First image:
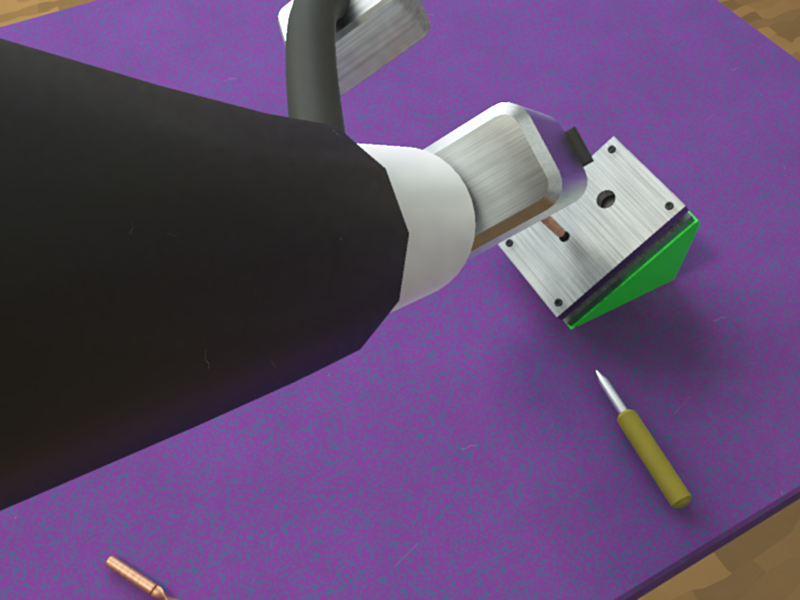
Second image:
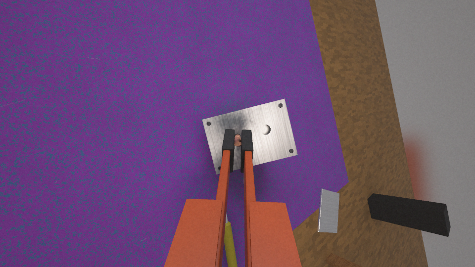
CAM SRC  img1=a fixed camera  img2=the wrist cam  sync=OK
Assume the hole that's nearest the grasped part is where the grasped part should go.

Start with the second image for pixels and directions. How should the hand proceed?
It's lined up and straight, so push it straight in.
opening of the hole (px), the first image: x=564, y=236
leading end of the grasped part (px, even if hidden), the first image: x=560, y=232
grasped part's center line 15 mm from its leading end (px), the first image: x=550, y=223
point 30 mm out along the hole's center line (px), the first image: x=543, y=217
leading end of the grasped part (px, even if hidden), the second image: x=237, y=137
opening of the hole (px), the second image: x=237, y=136
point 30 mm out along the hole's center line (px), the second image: x=237, y=139
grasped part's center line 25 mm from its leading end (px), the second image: x=237, y=139
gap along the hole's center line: 6.3 mm
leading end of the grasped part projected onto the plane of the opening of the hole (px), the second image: x=237, y=136
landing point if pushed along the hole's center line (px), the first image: x=564, y=236
